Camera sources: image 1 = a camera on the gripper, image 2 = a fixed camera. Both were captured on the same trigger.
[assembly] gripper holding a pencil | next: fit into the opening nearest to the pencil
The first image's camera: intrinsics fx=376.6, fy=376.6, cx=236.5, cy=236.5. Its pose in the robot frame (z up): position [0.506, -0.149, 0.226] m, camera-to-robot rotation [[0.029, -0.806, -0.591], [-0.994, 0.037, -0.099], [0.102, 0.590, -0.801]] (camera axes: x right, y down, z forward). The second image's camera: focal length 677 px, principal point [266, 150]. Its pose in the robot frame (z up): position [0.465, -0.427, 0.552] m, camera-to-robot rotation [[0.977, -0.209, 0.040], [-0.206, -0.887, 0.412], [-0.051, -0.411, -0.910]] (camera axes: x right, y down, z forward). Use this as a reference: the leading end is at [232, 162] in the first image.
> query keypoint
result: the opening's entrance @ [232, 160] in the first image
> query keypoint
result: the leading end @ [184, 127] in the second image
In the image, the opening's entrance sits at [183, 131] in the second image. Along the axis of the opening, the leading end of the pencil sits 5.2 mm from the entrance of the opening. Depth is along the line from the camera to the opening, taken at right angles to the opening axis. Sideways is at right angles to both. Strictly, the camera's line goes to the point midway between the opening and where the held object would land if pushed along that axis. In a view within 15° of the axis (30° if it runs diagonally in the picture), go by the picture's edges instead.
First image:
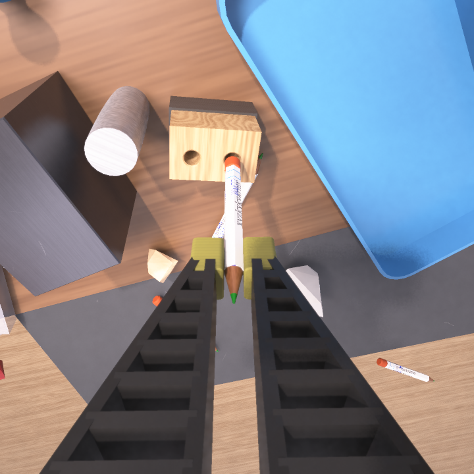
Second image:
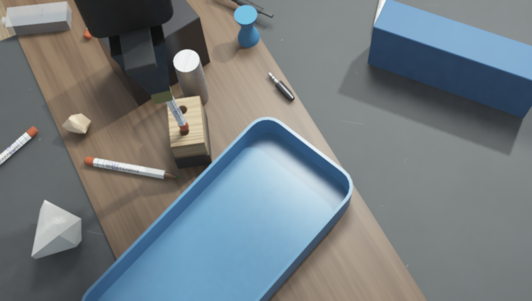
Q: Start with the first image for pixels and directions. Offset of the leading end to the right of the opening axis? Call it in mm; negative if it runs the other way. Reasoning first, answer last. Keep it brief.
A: Leading end at [232, 162], opening at [232, 160]
Gap along the axis ≈ 5.2 mm
Pushed straight in, it lands at [231, 157]
Its miss has a component of 0.0 px to the left
Scale that way ≈ 1.99 px/mm
Offset = 0.0 / 1.99 = 0.0 mm
So: 0.0
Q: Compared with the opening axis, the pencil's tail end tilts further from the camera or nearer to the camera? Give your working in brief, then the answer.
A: Leading end at [232, 162]
50 mm back along its center line: [233, 228]
If it were straight, that would be at [244, 218]
The difference has a component of 8.1 px further from the camera
At about 2.12 px/mm, that's 8.1 / 2.12 = 3.8 mm
Its tail end leans asin(3.8 / 50) = 4° that way, so its leading end points nearer to the camera
So: further
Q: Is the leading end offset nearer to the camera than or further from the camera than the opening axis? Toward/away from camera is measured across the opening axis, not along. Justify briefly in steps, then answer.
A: The first image: leading end at [232, 162], opening at [232, 160]
The second image: leading end at [184, 127], opening at [183, 131]
Let g be the gap along the axis, d the offset away from the first image's camera, and s the offset to the right in the first image
s ≈ 0.0 mm
In the first image it looks 0.7 mm out along the axis: 0.43 g + 0.9 d = 0.7
In the second image it looks 2.5 mm out along the axis: 0.46 g - 0.05 d - 0.88 s = 2.5
Solving: g = 5.2 mm, d = -1.7 mm
So: nearer
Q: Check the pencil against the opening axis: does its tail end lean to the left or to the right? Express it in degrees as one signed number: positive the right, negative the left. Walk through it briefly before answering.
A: Leading end at [232, 162]
50 mm back along its center line: [233, 228]
If it were straight, that would be at [244, 218]
The difference has a component of 13.4 px to the left
At about 2.58 px/mm, that's 13.4 / 2.58 = 5.2 mm
Its tail end leans asin(5.2 / 50) = 6° that way, so its leading end points to the right
So: -6
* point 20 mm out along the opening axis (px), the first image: [236, 179]
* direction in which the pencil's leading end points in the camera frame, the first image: [-0.01, -0.67, 0.75]
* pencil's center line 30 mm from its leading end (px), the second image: [174, 108]
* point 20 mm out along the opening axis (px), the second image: [179, 120]
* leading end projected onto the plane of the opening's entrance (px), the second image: [185, 130]
